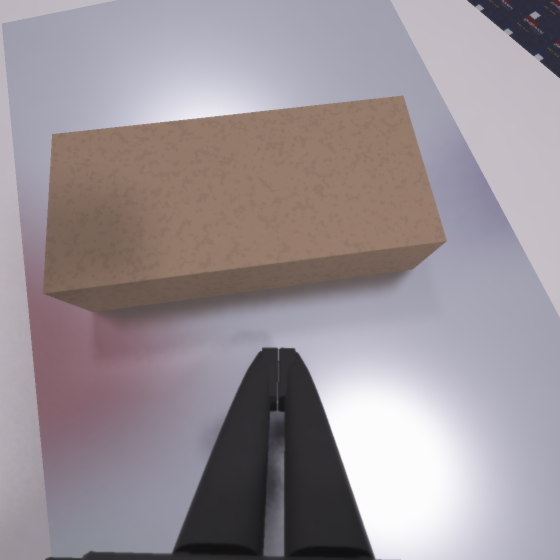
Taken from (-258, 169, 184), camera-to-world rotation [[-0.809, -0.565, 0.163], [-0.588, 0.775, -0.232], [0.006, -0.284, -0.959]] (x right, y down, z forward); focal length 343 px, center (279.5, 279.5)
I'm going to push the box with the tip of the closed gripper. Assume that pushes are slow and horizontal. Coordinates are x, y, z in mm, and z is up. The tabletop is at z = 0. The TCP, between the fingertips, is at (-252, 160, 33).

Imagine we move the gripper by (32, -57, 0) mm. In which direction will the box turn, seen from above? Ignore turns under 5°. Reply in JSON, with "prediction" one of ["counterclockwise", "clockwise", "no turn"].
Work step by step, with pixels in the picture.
The push goes from (278, 355) to (294, 217).
In the picture, it goes mostly up.
The center of mass is at (244, 206). Projected to the push's height, it's at (242, 193).
The push's line passes right of the center of mass.
Pushing up, right of the center of mass, turns it counterclockwise.
Answer: {"prediction": "counterclockwise"}
